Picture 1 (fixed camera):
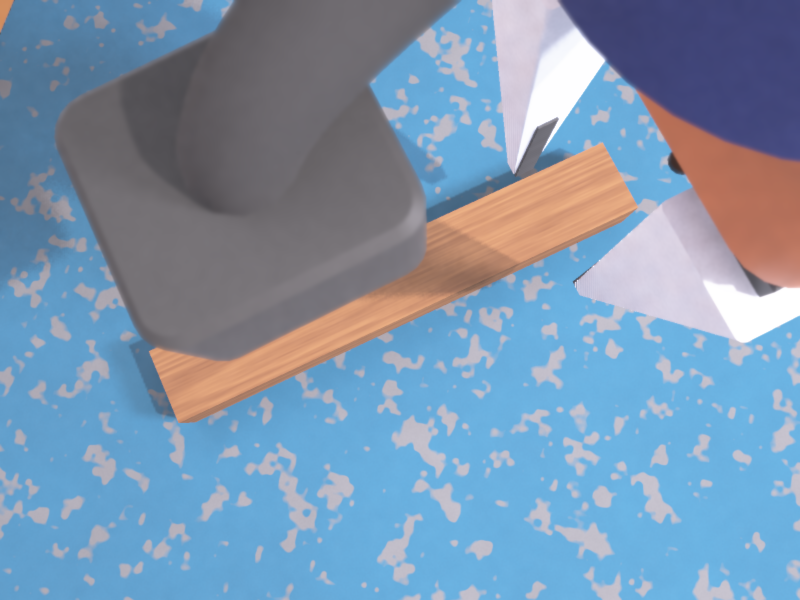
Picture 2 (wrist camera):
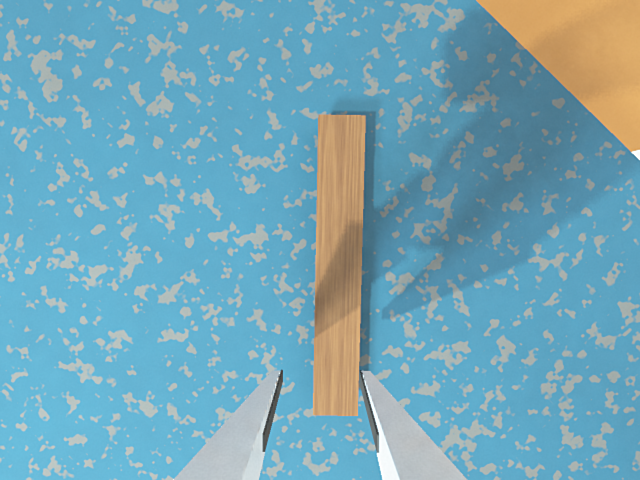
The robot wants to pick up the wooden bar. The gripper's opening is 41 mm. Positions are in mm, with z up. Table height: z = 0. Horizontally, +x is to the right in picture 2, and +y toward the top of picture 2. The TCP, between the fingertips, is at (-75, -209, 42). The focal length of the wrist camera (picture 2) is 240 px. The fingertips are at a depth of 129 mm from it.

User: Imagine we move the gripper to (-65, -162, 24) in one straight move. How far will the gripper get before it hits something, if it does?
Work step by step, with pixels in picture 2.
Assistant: Path of the gripper's tip: (321, 376) to (338, 281)
Height above the table: 42 mm to 24 mm
Nothing is in the way.
Answer: All the way

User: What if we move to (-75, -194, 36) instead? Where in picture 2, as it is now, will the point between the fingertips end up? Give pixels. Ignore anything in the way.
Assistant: (321, 342)

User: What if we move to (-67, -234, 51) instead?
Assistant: (336, 435)

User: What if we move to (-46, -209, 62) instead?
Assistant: (387, 403)
